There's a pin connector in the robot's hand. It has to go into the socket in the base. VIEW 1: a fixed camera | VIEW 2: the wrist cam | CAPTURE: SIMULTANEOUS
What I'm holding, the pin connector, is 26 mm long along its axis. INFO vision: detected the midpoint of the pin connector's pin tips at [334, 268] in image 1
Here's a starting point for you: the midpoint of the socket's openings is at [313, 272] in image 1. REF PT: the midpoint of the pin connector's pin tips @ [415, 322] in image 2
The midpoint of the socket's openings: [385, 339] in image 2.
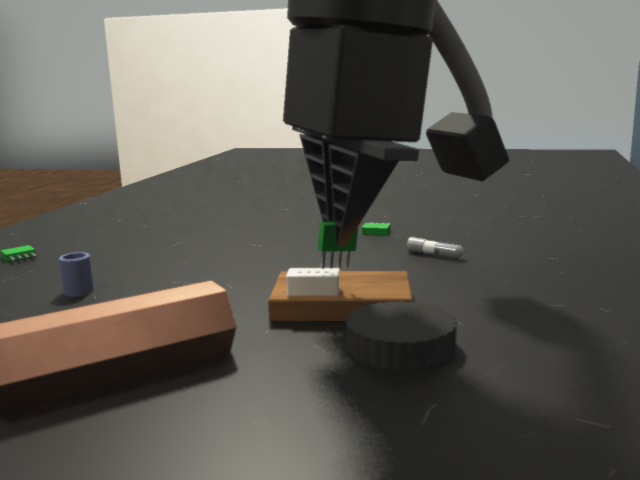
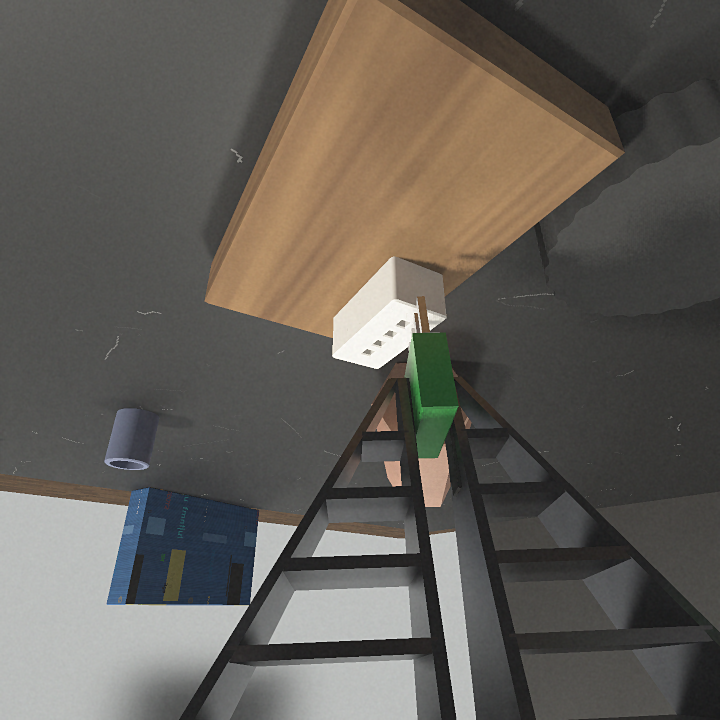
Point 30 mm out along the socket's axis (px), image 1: [311, 220]
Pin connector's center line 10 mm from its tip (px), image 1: [336, 251]
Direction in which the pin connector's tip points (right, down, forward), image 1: [-0.09, 0.96, 0.25]
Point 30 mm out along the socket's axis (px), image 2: [388, 466]
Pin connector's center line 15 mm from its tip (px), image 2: [423, 383]
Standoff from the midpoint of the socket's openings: 2.1 mm
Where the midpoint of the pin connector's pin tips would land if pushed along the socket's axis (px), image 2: [415, 314]
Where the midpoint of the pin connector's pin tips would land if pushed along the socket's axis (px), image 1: [334, 271]
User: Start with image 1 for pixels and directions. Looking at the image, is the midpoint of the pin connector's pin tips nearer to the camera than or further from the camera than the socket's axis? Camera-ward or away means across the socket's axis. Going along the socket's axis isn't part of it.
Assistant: Nearer
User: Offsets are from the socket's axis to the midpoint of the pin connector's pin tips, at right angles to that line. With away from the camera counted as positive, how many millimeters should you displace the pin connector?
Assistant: 0.8 mm
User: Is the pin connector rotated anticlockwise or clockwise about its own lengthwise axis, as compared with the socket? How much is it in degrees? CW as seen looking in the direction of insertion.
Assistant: 28° anticlockwise
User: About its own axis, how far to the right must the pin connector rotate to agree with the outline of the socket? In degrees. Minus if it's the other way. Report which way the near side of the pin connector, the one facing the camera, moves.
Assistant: -28
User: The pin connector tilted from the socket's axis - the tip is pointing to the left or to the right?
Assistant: Left
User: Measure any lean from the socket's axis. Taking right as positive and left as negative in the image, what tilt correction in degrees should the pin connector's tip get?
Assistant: 7°
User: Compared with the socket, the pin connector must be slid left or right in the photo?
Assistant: Left
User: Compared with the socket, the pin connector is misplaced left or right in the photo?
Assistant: Right
